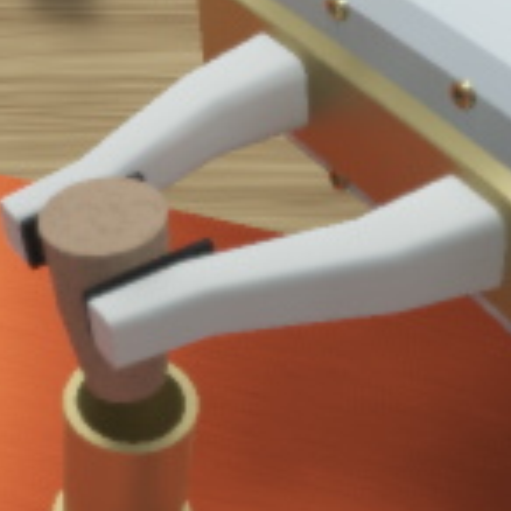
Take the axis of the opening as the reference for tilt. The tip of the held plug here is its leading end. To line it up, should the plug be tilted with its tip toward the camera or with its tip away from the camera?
Tilt it 3.2° with its tip away from the camera.
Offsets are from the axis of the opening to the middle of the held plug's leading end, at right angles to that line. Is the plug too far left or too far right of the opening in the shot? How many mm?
Left, 1.3 mm
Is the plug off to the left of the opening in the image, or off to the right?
It's off to the left.
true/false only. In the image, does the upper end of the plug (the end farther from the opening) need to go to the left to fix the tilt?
false
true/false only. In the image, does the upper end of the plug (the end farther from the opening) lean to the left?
true
